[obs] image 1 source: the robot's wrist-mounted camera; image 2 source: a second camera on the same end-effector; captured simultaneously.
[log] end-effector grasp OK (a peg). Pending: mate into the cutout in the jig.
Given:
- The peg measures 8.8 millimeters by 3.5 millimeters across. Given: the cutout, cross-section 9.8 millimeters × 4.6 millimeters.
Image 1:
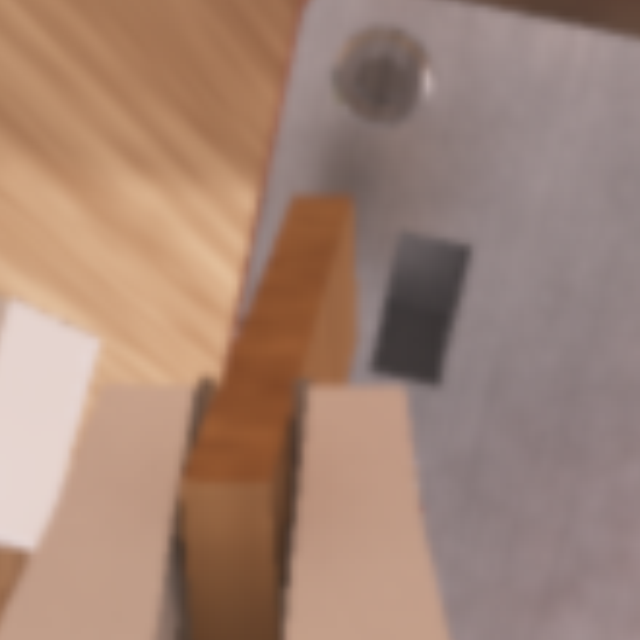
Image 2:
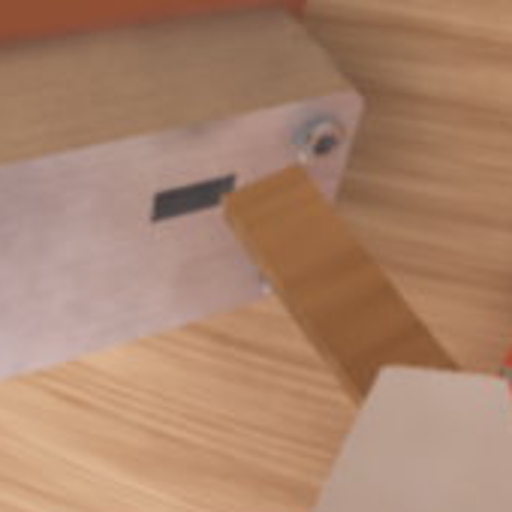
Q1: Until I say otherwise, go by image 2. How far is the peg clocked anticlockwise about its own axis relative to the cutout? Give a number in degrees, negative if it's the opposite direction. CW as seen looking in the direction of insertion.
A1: 13.7
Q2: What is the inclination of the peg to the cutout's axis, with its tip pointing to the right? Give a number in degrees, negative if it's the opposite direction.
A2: 0.0
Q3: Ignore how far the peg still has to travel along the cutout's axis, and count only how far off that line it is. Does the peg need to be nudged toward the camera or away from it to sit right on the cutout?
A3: Away from it
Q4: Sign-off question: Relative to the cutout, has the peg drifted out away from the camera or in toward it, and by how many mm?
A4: In toward the camera, 3.4 mm
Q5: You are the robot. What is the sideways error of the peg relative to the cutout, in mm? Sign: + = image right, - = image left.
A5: +6.3 mm
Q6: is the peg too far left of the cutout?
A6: no
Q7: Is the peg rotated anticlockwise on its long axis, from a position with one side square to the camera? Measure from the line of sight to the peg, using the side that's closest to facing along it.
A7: no
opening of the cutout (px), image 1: (420, 309)
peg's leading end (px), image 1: (325, 265)
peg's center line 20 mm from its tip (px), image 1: (288, 388)
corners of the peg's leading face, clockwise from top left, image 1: (292, 194), (352, 194), (358, 334), (299, 334)
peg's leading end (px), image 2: (261, 190)
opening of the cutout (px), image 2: (193, 198)
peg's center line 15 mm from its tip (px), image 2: (340, 299)
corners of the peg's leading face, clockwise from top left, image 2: (221, 195), (298, 162), (298, 184), (223, 217)
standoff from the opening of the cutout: 0.62 cm
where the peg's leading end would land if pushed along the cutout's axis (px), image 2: (232, 149)
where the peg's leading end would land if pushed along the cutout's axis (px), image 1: (335, 234)
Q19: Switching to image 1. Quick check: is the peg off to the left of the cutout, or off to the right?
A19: It's off to the left.
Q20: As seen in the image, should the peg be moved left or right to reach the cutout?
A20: Right
